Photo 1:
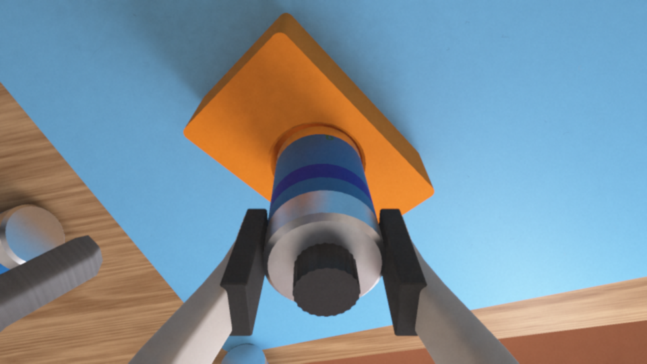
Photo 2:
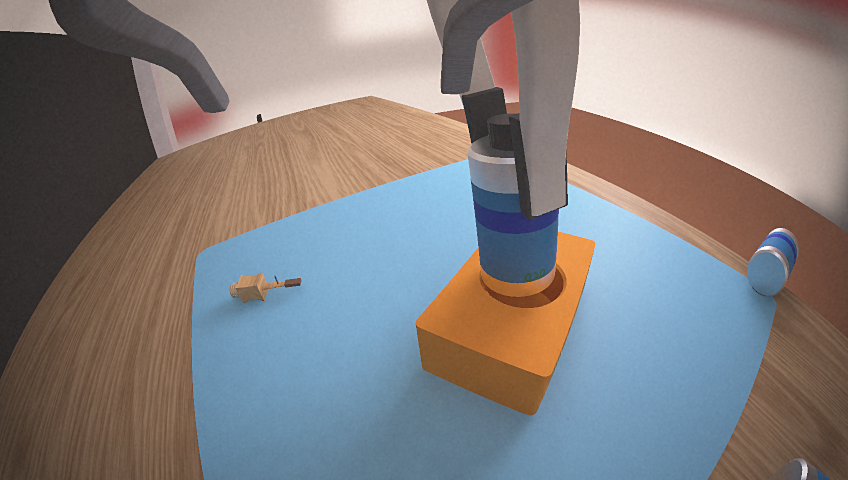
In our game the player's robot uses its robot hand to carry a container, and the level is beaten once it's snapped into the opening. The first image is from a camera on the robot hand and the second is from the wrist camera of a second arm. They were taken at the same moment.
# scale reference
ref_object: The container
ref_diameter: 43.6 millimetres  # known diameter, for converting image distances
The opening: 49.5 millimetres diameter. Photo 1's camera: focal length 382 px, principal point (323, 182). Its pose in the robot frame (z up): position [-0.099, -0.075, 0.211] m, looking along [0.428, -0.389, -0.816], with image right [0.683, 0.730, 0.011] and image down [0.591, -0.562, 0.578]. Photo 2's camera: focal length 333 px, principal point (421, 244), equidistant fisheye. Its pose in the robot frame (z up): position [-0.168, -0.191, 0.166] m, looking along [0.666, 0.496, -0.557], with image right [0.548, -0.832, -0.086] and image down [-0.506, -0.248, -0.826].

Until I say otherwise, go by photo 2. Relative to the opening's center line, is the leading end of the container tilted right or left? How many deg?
Right, 5.3°
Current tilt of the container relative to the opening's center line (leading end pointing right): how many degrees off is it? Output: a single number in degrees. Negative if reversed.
5.3
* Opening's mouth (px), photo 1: (316, 166)
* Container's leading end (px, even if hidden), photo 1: (318, 163)
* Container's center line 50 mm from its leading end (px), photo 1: (322, 219)
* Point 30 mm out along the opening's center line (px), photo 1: (316, 201)
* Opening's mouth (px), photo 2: (523, 276)
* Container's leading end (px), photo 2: (518, 273)
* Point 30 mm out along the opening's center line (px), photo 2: (528, 233)
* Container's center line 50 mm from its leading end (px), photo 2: (516, 196)
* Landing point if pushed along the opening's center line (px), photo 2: (517, 276)
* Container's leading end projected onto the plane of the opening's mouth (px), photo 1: (318, 161)
